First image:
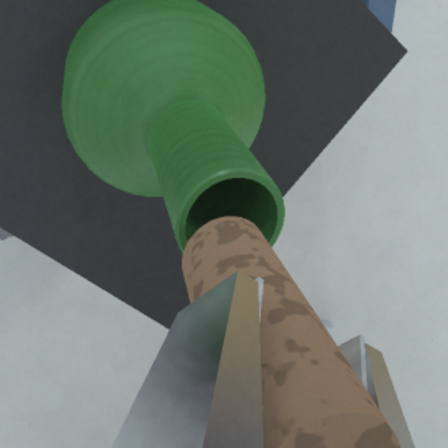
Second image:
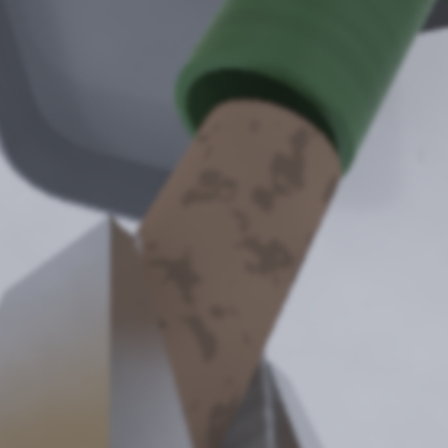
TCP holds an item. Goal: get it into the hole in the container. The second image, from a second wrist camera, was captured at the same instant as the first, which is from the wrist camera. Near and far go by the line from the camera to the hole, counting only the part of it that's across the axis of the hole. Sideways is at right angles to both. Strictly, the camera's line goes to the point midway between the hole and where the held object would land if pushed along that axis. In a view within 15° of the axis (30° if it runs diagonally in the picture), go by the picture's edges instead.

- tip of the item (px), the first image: [224, 256]
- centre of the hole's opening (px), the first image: [232, 222]
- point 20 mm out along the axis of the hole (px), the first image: [277, 307]
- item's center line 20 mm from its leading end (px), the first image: [269, 356]
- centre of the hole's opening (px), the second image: [260, 128]
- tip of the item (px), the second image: [272, 153]
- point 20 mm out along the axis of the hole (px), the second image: [158, 313]
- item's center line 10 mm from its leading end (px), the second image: [221, 247]
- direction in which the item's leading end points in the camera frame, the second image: [0.43, -0.74, 0.51]
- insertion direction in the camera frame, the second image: [0.43, -0.74, 0.51]
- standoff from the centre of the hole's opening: 3.8 mm
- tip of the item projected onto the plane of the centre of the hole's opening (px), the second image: [290, 120]
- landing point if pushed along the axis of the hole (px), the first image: [218, 242]
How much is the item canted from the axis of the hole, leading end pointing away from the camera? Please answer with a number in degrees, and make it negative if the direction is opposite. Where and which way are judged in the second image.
0
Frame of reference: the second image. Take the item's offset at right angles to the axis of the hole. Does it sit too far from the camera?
No.
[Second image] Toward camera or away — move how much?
3.0 mm away from the camera.
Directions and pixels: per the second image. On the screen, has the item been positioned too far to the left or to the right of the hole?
It has been positioned too far to the right.
